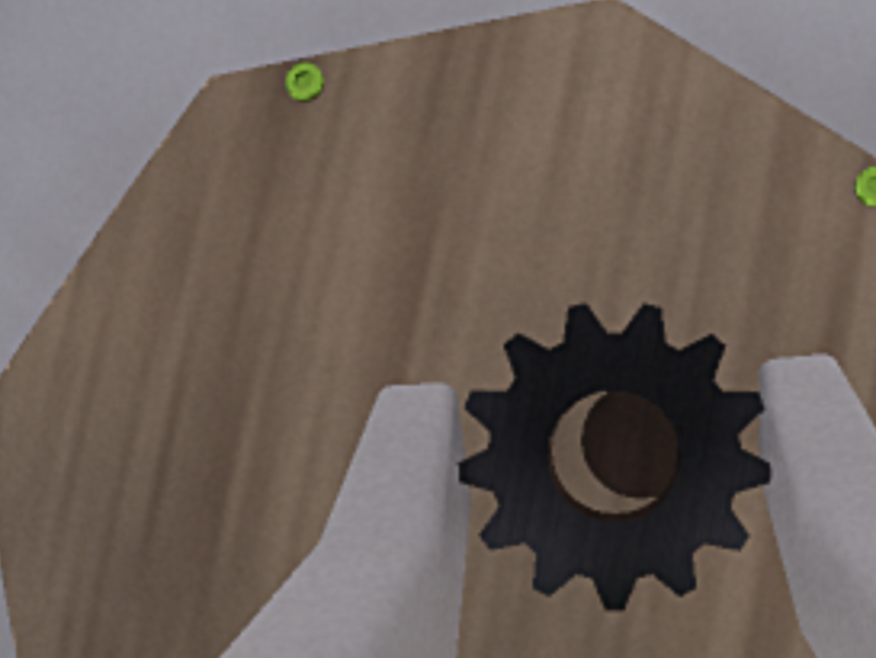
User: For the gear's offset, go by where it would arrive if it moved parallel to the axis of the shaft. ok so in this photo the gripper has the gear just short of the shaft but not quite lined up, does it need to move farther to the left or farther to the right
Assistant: farther to the right
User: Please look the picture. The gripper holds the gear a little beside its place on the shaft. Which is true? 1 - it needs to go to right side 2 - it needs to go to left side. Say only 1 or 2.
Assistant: 1
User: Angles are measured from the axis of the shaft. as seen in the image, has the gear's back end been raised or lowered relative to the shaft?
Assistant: it's been lowered.
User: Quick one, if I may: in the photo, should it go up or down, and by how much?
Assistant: Up, 1.1 mm
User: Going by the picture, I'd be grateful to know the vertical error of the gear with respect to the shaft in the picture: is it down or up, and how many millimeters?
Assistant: Down, 1.1 mm
